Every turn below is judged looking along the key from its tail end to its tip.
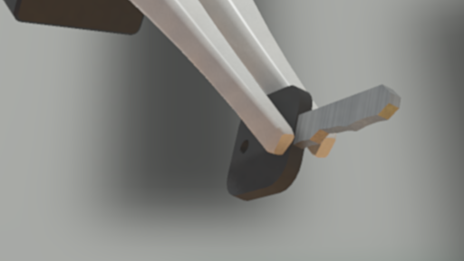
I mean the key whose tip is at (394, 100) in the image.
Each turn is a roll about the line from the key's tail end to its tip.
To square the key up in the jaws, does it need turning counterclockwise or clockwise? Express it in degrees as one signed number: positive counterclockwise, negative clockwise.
-18

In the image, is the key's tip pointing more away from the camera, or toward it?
toward
